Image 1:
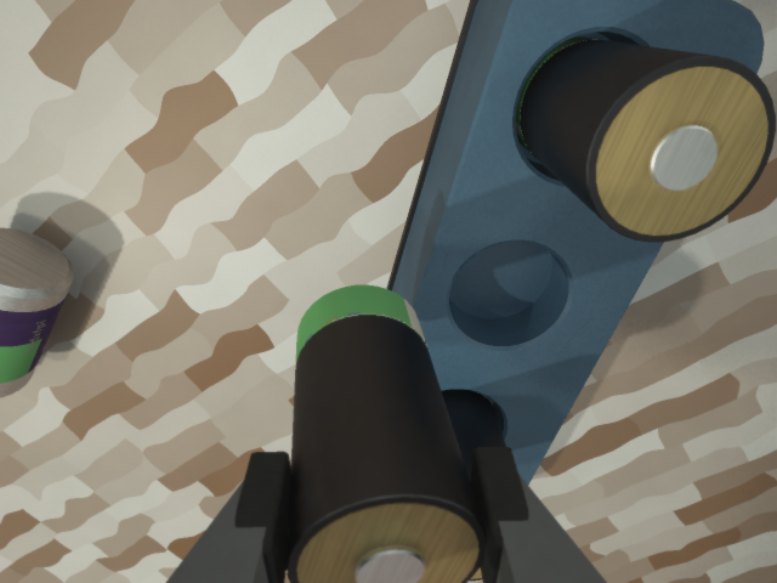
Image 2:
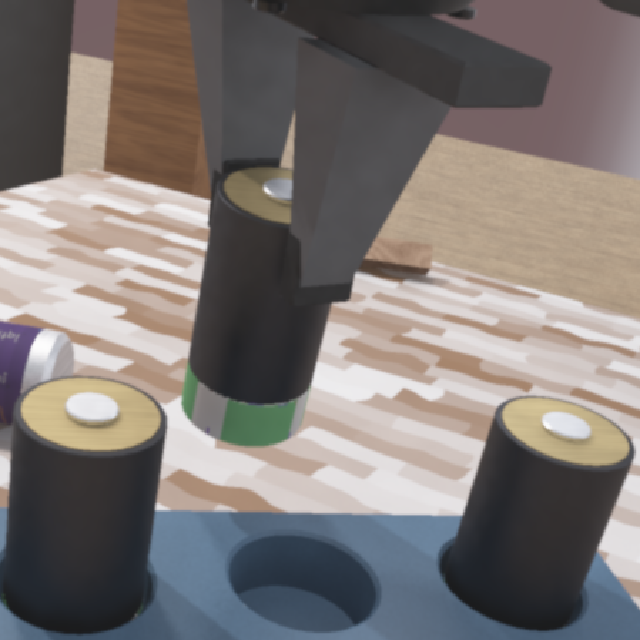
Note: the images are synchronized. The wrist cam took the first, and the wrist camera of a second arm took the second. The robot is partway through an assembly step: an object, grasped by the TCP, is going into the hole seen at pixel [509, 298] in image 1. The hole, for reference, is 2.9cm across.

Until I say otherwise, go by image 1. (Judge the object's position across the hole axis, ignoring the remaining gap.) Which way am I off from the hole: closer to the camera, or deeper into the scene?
Closer to the camera.
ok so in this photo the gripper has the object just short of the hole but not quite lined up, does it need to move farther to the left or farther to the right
farther to the right
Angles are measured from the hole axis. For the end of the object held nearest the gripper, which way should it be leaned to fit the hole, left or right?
left
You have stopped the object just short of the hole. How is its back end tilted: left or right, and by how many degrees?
Right, 5°
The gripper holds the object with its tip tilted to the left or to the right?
The tip is tilted to the left.
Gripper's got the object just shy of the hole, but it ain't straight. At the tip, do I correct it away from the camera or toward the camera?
Away
